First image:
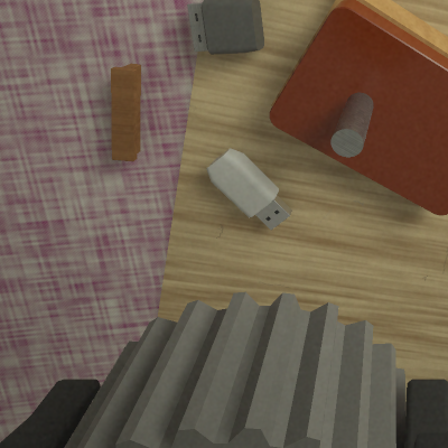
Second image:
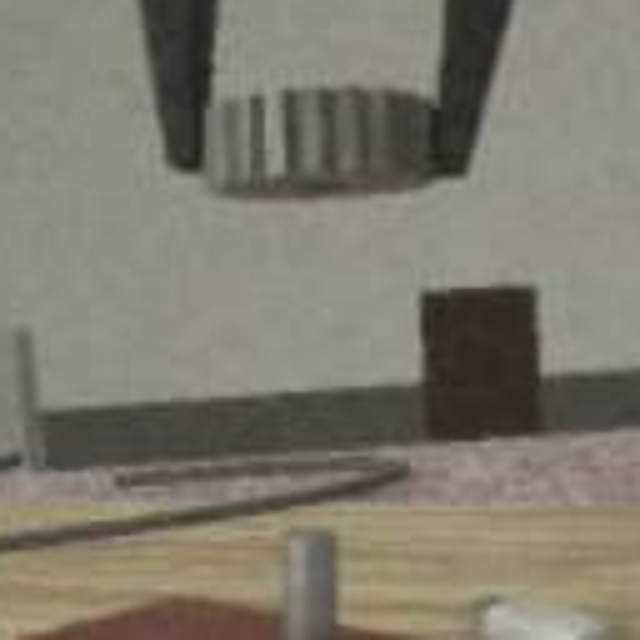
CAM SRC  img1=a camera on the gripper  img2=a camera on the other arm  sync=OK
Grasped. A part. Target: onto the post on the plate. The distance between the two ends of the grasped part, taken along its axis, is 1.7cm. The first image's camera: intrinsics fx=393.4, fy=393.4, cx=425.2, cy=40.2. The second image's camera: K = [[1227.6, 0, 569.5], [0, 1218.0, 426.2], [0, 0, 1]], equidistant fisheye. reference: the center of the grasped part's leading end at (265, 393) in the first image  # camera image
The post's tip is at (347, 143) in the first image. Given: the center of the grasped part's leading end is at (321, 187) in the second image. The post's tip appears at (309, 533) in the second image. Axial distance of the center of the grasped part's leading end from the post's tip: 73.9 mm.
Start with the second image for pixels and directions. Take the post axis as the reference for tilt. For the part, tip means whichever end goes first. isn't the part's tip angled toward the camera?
yes
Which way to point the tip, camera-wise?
Away from the camera.
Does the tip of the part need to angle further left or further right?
Further left
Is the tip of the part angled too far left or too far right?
Too far right
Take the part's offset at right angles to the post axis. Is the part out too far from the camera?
Yes
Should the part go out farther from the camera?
No
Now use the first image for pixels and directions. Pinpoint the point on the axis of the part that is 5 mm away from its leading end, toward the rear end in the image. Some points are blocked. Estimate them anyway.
(256, 428)
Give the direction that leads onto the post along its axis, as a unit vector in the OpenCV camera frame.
[0.00, -0.32, 0.95]
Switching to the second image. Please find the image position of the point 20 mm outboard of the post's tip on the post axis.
(310, 440)
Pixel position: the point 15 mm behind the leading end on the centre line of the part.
(319, 118)
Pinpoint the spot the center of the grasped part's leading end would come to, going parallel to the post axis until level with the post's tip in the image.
(314, 530)
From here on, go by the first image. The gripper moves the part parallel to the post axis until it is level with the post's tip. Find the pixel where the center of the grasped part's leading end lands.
(345, 150)
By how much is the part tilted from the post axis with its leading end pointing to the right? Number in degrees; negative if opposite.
-4
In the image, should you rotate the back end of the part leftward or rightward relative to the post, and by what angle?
Leftward, 4°
